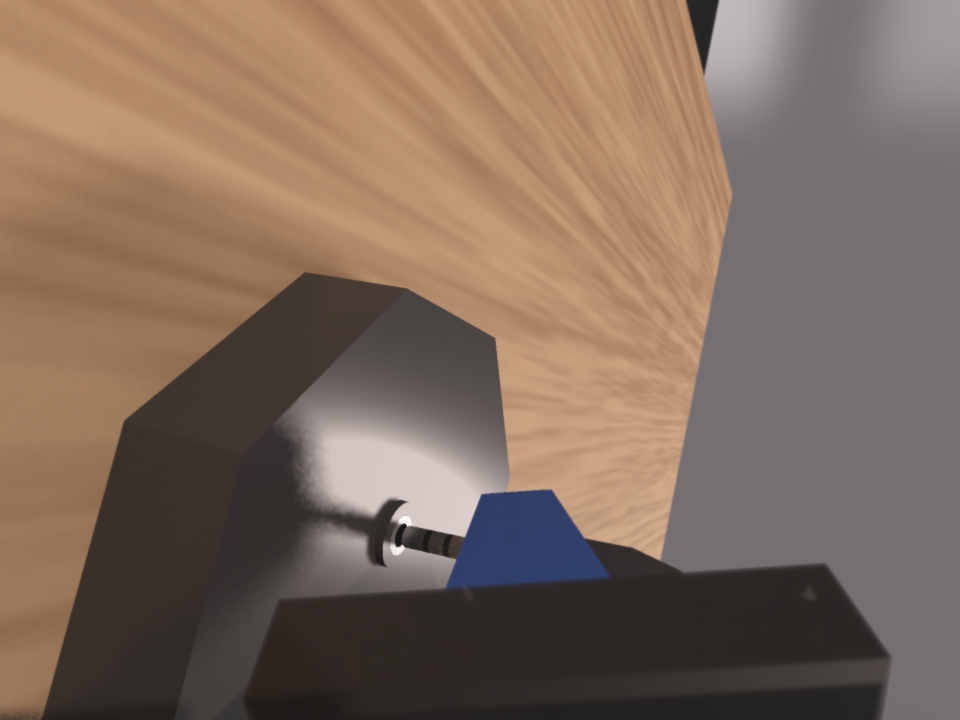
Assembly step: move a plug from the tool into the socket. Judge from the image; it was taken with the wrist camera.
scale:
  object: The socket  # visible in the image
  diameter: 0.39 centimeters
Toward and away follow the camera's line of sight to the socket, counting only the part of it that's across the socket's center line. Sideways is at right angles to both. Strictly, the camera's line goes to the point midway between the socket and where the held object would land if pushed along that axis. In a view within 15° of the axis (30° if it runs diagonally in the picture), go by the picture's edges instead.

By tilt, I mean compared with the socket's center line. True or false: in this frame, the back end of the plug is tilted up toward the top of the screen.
True
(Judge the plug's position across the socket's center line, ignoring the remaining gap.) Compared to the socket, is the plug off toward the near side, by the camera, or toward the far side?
Toward the far side, 0.9 mm.
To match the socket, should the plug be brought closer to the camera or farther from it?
Closer
